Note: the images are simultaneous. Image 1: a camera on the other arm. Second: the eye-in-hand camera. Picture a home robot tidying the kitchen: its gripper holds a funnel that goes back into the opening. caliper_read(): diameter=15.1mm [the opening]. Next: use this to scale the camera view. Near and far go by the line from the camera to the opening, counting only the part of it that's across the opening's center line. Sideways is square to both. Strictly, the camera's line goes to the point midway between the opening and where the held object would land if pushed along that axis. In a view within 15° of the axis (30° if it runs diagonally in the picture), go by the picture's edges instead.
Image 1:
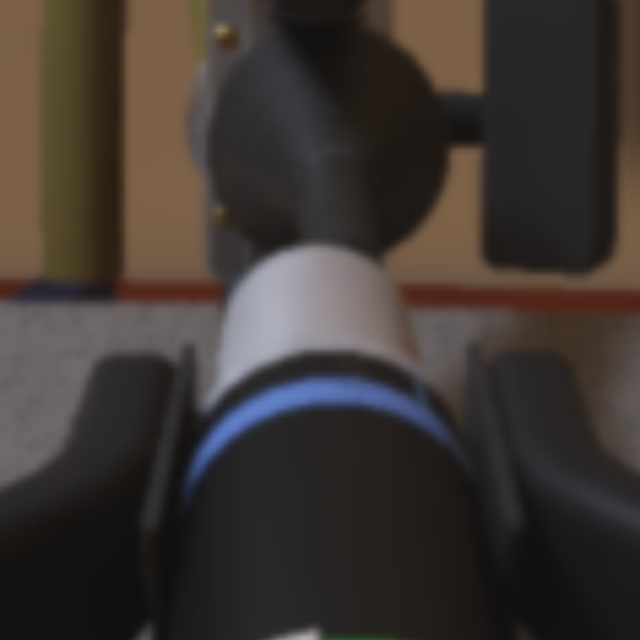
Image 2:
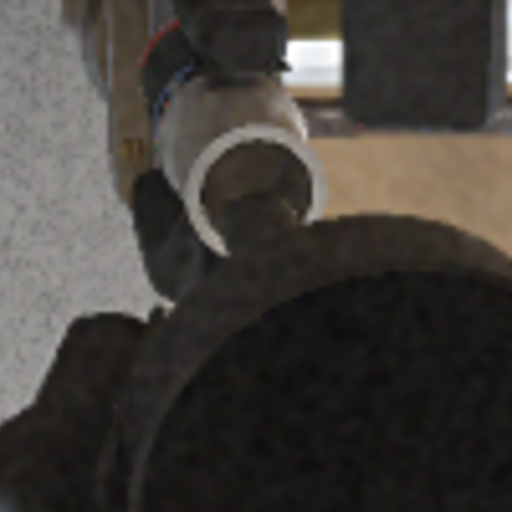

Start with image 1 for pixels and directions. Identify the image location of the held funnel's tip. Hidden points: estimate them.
(344, 278)
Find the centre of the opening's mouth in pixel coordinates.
(317, 337)
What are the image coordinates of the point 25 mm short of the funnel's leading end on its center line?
(336, 210)
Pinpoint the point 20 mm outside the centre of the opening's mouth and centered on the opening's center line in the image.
(312, 267)
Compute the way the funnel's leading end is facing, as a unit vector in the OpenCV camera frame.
[0.04, 0.44, -0.90]
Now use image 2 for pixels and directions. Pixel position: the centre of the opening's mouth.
(257, 194)
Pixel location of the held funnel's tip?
(259, 227)
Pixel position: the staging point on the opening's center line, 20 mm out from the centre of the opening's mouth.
(280, 243)
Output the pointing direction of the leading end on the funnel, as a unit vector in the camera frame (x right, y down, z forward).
[-0.21, -0.40, 0.89]
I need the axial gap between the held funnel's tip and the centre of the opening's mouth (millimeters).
25.0
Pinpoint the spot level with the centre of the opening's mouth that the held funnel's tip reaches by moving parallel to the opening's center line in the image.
(233, 167)
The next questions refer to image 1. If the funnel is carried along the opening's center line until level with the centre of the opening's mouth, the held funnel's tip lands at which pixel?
(356, 365)
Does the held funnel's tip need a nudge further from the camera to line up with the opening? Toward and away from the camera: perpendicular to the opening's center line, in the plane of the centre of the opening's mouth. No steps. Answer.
no
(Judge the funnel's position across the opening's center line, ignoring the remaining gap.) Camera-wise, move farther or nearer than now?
Nearer
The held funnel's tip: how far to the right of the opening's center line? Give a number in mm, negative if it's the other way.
3.5
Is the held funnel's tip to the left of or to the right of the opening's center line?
right
